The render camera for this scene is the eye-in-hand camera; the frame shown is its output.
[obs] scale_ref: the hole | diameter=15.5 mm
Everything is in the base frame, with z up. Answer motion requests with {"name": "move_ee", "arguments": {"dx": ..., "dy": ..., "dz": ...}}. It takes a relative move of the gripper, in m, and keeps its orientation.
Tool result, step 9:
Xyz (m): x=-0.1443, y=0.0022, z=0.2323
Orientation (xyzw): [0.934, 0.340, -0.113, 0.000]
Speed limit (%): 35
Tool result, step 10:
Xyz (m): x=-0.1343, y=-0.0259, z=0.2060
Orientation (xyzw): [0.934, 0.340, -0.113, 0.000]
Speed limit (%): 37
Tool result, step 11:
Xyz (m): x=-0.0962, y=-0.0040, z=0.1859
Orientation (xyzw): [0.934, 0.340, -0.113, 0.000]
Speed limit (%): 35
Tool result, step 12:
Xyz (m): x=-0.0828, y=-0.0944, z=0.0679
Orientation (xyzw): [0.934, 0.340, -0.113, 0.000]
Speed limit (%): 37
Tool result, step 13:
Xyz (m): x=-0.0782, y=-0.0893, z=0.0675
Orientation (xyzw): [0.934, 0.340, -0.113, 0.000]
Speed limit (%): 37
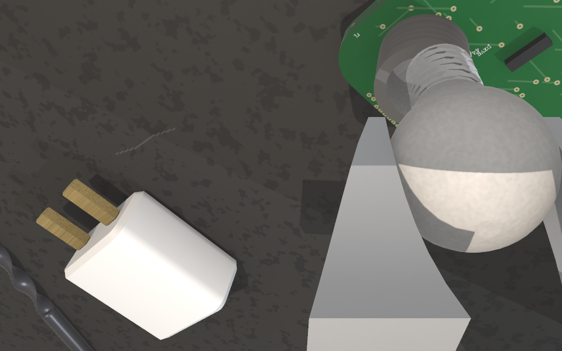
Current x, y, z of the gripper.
x=-0.0782, y=-0.0893, z=0.0675
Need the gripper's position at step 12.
x=-0.0828, y=-0.0944, z=0.0679
